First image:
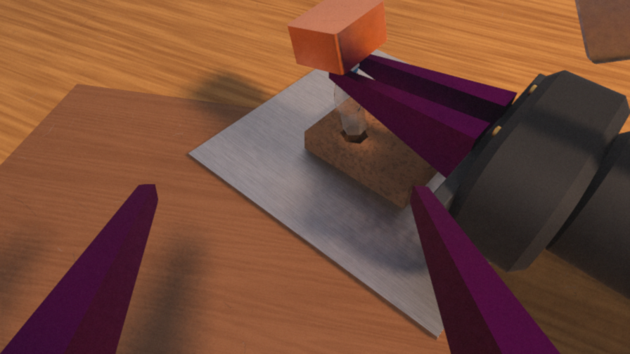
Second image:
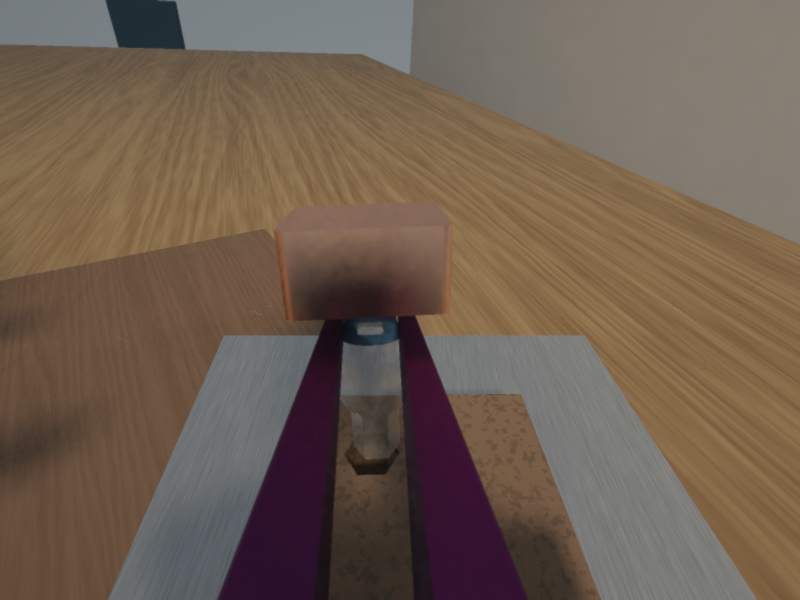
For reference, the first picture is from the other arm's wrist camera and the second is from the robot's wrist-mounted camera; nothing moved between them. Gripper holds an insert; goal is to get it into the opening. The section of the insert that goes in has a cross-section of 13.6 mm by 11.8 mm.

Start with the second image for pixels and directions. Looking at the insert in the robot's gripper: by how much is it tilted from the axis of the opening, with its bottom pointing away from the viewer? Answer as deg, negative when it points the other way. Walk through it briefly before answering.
Bottom at [377, 445]
50 mm back along its center line: [368, 284]
If it were straight, that would be at [381, 306]
The difference has a component of 25.8 px away from the viewer
At about 2.34 px/mm, that's 25.8 / 2.34 = 11.0 mm
Its top leans asin(11.0 / 50) = 13° that way, so its bottom points toward the viewer
Final answer: -13
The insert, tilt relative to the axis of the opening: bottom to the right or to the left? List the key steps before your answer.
Bottom at [377, 445]
50 mm back along its center line: [368, 284]
If it were straight, that would be at [381, 306]
The difference has a component of 13.5 px to the left
At about 4.21 px/mm, that's 13.5 / 4.21 = 3.2 mm
Its top leans asin(3.2 / 50) = 4° that way, so its bottom points to the right
Final answer: Right
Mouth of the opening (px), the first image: [354, 134]
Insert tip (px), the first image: [355, 129]
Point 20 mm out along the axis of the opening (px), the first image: [357, 106]
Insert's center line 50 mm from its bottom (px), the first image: [341, 47]
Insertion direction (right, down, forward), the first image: [-0.01, 0.67, 0.75]
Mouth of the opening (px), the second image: [371, 452]
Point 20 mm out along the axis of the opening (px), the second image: [372, 406]
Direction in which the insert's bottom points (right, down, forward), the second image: [0.02, 0.93, 0.37]
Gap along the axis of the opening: 2.3 mm
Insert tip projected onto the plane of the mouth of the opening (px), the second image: [376, 449]
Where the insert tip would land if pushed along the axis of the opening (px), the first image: [354, 132]
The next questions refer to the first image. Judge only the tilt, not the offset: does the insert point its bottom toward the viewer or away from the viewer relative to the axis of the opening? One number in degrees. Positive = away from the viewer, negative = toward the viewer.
-4
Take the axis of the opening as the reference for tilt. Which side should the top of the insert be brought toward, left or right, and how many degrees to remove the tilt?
Right, 13°
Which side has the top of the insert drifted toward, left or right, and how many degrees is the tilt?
Left, 13°
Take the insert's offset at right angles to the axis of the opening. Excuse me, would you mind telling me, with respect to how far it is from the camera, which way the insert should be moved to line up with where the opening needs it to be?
Nearer the camera
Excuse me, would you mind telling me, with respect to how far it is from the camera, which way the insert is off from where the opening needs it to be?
Too far from the camera
